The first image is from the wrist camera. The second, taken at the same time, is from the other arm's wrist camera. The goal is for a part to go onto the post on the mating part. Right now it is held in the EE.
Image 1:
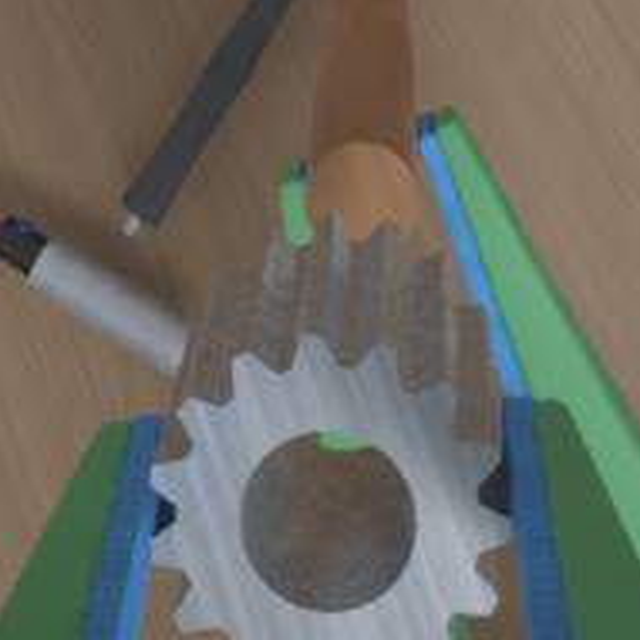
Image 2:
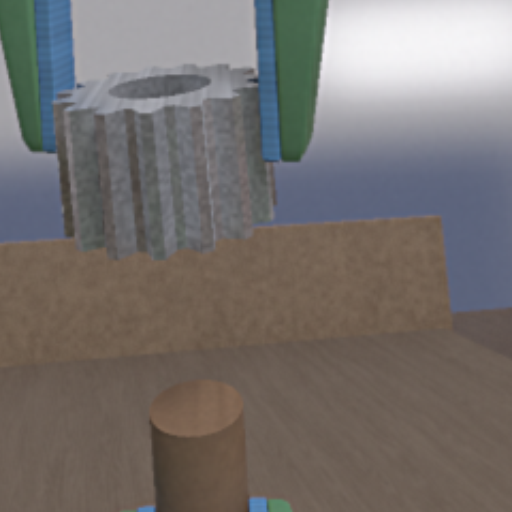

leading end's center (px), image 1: (341,371)
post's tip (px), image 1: (361,201)
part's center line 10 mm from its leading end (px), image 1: (333,459)
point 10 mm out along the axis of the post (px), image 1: (359,259)
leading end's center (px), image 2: (171,215)
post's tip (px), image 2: (196,406)
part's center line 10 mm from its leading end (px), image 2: (164,135)
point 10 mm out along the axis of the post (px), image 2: (191,328)
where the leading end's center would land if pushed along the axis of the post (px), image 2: (184,409)
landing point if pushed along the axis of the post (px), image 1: (349,210)
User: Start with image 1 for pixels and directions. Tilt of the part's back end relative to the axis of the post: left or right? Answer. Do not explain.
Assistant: left
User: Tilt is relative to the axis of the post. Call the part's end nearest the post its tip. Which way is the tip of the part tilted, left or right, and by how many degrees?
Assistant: Right, 2 degrees
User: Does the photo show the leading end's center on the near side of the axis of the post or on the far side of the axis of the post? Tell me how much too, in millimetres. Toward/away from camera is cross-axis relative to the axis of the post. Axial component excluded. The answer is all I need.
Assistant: 0.9 mm to the far side
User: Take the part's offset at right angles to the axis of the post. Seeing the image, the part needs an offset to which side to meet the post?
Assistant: The right
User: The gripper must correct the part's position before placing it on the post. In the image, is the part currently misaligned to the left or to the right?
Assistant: To the left
